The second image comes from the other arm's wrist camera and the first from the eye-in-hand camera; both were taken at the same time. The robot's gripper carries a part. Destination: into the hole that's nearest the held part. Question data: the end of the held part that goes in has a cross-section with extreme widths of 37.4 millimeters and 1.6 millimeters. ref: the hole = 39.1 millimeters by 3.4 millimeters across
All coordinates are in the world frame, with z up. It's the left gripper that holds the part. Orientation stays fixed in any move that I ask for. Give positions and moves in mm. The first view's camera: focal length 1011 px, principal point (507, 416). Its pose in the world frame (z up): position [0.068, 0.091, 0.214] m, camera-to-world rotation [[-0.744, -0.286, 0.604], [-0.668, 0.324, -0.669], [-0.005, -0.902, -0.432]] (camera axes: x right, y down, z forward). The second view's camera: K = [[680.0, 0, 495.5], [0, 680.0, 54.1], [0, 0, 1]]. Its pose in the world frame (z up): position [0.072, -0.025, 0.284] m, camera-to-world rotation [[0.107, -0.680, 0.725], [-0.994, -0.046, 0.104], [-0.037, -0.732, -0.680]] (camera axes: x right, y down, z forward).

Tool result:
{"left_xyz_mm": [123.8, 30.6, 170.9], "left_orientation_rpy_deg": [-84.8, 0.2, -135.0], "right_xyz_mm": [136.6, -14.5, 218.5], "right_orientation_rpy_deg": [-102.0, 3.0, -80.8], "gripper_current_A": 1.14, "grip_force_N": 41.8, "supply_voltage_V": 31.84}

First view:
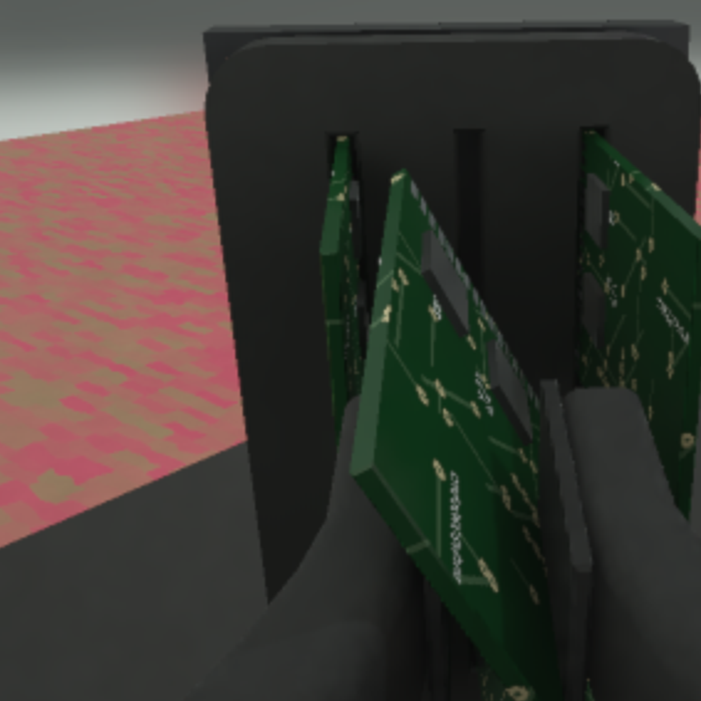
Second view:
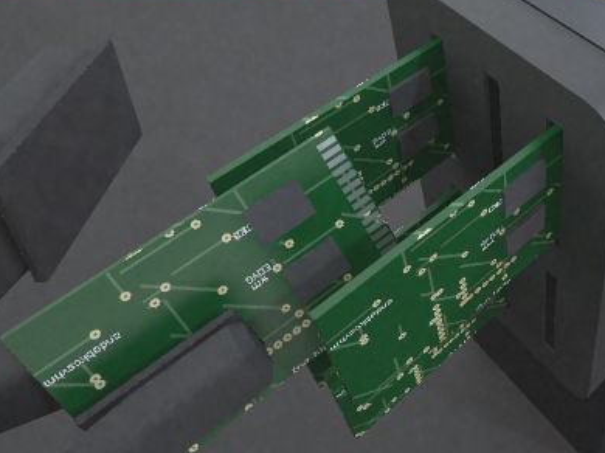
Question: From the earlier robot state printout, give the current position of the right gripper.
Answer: [136.6, -14.5, 218.5]
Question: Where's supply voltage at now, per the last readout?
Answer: 31.84 V
